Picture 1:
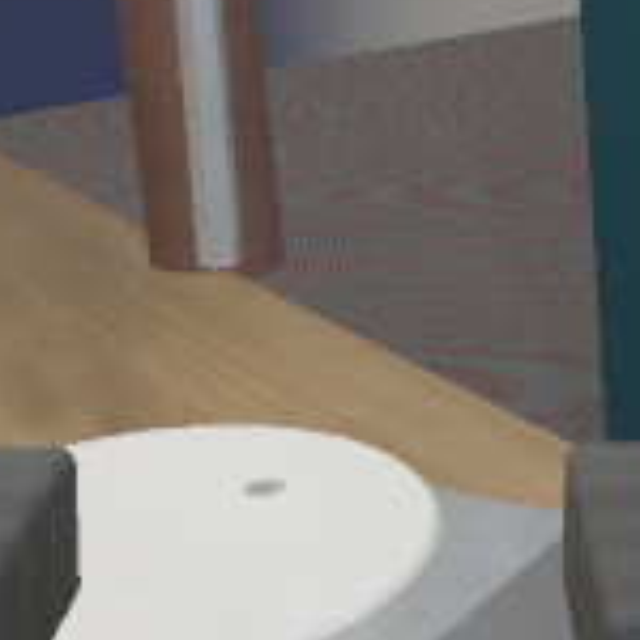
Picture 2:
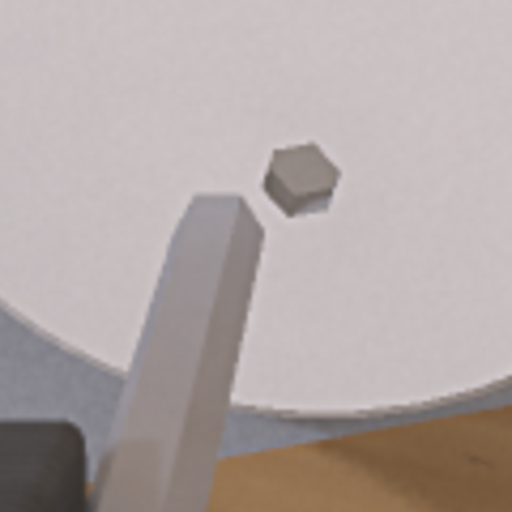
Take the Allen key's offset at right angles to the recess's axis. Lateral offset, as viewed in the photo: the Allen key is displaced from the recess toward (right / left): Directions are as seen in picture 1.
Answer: Left
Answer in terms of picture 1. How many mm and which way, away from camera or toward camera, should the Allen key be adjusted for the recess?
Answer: 6.5 mm away from the camera.
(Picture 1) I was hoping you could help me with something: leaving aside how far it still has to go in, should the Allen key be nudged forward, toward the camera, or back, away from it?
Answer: back
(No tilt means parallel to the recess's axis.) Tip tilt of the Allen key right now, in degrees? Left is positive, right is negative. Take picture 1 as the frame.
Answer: +2°
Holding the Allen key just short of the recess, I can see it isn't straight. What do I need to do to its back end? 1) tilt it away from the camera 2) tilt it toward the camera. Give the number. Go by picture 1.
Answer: 2
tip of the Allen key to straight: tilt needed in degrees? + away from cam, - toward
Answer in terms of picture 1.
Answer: +2°
